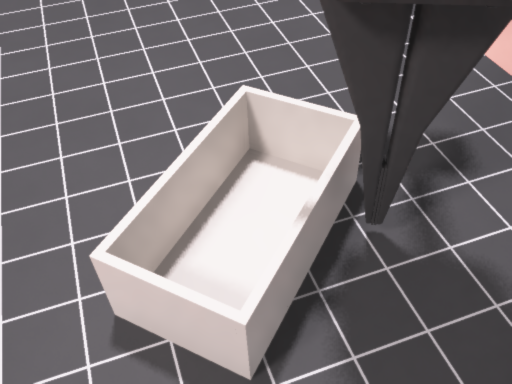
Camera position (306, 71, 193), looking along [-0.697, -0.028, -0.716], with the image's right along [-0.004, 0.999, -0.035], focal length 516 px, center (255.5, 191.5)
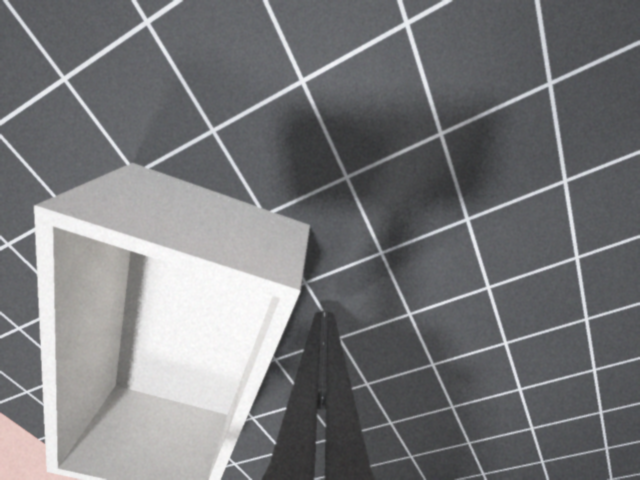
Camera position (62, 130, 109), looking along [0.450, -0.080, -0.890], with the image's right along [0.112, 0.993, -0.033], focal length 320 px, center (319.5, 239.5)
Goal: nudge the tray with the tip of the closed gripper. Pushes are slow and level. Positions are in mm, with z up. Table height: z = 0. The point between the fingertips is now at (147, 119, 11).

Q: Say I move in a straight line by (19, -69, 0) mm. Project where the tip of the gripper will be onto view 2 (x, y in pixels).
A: (173, 362)

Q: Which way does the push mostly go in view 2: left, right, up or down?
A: left

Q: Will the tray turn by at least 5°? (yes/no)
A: yes

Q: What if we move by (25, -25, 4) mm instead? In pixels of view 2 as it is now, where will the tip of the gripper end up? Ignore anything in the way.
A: (272, 375)
